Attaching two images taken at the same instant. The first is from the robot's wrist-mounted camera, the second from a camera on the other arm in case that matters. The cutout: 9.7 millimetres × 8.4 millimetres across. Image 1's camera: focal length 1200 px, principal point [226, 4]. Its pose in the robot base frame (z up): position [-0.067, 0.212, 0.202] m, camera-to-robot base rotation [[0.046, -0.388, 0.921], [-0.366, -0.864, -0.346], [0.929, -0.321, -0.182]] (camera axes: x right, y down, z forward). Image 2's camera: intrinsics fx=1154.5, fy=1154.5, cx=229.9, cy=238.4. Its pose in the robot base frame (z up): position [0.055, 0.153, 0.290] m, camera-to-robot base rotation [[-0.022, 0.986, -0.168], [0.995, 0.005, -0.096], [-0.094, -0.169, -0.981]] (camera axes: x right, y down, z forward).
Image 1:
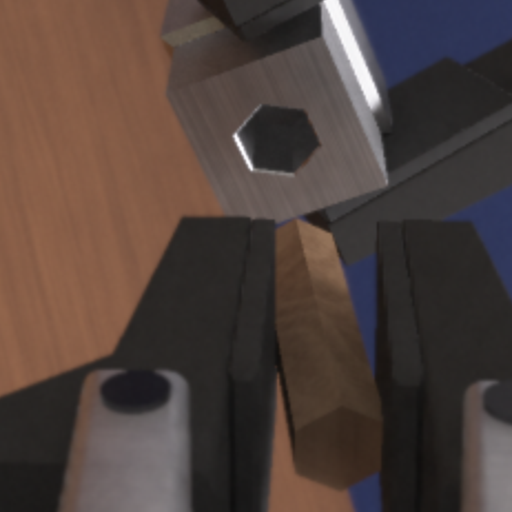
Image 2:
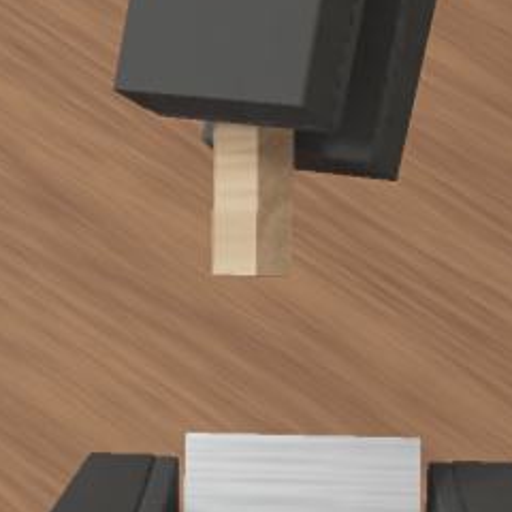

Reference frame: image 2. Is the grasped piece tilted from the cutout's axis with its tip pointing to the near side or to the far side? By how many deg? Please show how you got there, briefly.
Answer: Tip at [251, 275]
10 mm back along its center line: [252, 174]
If it were straight, that would be at [253, 176]
The difference has a component of 2.7 px to the near side
At about 2.22 px/mm, that's 2.7 / 2.22 = 1.2 mm
Its back end leans asin(1.2 / 10) = 7° that way, so its tip points to the far side
So: Far side, 7 degrees

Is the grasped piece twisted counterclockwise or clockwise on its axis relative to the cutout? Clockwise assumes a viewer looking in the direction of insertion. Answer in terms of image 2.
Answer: Clockwise

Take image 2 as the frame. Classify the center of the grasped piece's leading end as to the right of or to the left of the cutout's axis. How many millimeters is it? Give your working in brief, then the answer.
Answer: Tip at [251, 275], cutout at [302, 435]
Gap along the axis ≈ 15.6 mm
Pushed straight in, it lands at [248, 434]
Its miss has a component of 54.1 px left
Scale that way ≈ 10.34 px/mm
Offset = 54.1 / 10.34 = 5.2 mm
So: Left, 5.2 mm

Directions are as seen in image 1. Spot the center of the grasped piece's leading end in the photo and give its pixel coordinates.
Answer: [296, 254]

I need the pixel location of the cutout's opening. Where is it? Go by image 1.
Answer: [277, 140]

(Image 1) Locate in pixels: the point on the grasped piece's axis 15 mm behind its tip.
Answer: [316, 341]

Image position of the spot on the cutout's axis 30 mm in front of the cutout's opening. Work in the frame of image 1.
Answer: [276, 300]

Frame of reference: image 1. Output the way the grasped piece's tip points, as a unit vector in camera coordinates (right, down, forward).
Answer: [-0.07, -0.34, 0.94]

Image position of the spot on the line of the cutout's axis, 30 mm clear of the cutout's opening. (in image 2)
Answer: [305, 134]

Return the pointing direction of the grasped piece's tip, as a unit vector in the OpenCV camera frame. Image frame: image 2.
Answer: [-0.01, 1.00, -0.04]

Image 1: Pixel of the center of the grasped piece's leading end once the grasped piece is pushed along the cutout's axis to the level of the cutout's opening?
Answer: [294, 177]

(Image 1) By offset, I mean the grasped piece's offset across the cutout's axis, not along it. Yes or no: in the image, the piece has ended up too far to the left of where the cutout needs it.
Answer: No

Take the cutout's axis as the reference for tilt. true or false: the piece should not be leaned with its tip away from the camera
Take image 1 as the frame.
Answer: true
